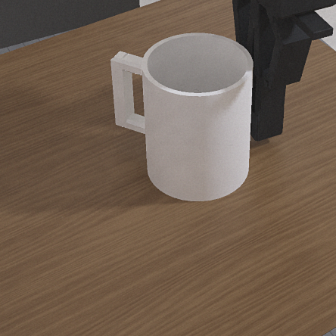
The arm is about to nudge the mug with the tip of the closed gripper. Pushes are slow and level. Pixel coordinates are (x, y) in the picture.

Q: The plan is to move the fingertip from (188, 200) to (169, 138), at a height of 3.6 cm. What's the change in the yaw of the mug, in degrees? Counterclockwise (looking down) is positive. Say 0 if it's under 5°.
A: -28
